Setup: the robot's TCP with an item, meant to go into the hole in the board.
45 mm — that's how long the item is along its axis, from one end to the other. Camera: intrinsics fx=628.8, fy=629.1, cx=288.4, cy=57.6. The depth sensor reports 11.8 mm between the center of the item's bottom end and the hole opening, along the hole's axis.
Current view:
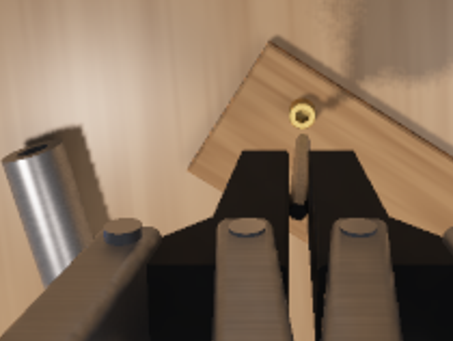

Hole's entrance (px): [302, 116]
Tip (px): [303, 139]
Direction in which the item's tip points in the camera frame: [0.04, -0.14, 0.99]
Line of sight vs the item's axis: 15.7°
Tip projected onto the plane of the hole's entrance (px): [302, 126]

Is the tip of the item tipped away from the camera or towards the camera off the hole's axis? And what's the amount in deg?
1.7° away

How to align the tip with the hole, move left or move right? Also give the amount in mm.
0.3 mm right

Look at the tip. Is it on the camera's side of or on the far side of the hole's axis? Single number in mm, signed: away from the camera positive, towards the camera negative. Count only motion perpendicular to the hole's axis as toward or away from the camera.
2.6

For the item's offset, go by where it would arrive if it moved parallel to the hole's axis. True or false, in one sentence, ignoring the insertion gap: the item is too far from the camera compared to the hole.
True, it is too far from the camera.

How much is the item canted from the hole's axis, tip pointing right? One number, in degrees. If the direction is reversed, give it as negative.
2.4

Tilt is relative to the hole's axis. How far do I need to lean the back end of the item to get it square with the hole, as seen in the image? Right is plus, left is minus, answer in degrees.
2.4°

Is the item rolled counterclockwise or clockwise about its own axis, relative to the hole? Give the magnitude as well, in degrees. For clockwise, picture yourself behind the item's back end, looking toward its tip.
Unclear from this view: somewhere between 17.0° counterclockwise and 56.0° counterclockwise. A closer look or another angle would help.
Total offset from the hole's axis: 2.7 mm
